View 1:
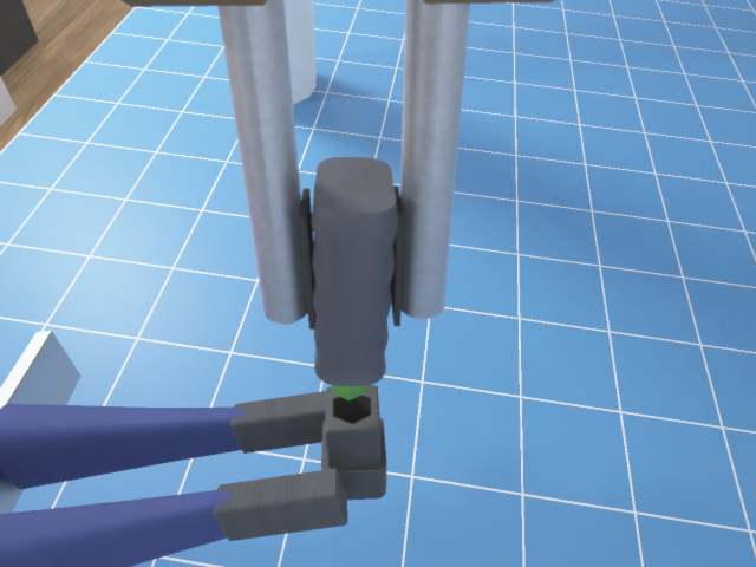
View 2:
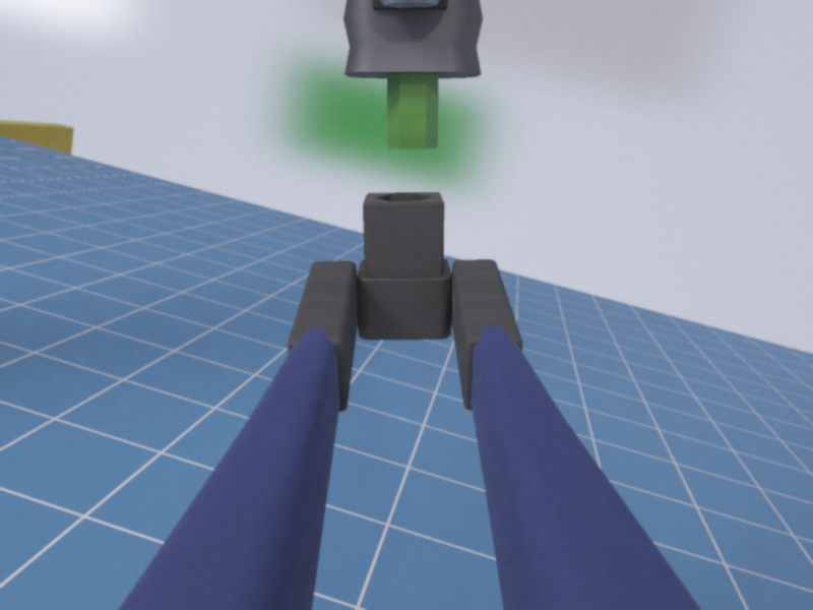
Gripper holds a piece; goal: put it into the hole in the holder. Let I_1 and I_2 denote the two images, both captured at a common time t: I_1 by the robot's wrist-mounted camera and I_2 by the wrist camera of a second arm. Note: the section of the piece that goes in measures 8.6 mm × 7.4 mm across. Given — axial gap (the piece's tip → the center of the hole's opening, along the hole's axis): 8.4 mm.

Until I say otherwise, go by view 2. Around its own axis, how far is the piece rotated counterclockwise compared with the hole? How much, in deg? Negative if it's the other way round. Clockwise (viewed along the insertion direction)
0.0
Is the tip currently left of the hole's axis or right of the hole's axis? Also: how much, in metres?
0.002 m right
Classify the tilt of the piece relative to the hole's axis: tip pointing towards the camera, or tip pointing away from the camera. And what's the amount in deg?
2.9 degrees towards
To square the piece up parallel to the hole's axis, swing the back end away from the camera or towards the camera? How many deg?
2.9 degrees towards
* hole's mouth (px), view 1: x=352, y=406
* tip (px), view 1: x=348, y=386
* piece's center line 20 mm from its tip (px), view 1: x=350, y=315
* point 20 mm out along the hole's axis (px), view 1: x=349, y=341
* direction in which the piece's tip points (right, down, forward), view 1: [-0.05, 0.80, 0.59]
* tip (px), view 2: x=412, y=148
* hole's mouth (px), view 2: x=403, y=197
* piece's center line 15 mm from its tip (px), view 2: x=412, y=54
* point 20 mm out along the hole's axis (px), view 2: x=402, y=76
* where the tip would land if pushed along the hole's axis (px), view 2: x=412, y=197
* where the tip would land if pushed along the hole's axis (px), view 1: x=349, y=412
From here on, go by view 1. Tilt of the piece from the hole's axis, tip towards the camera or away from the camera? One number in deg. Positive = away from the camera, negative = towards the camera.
0.6
